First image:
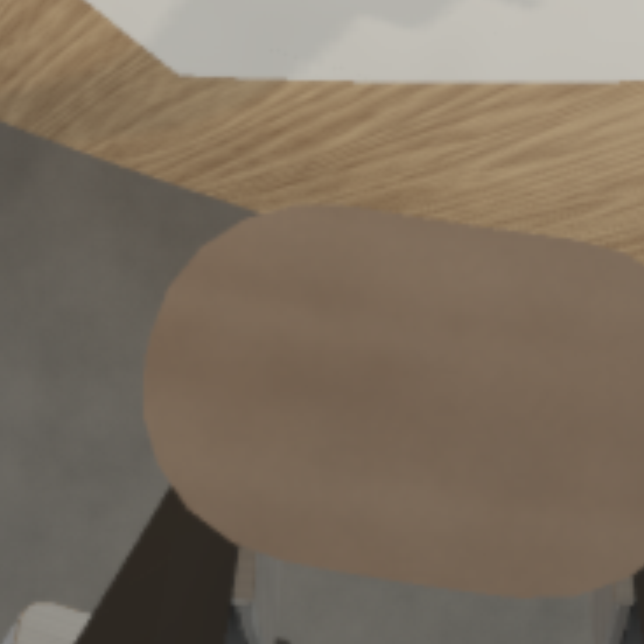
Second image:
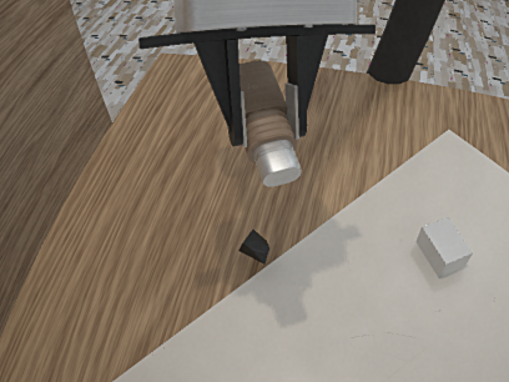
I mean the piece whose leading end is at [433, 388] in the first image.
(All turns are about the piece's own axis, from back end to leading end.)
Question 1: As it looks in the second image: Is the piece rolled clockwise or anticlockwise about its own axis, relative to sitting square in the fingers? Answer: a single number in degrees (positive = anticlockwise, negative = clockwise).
9
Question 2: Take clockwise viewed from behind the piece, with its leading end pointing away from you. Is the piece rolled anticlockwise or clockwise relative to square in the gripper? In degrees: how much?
9 deg clockwise
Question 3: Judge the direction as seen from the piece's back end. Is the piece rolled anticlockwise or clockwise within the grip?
Clockwise
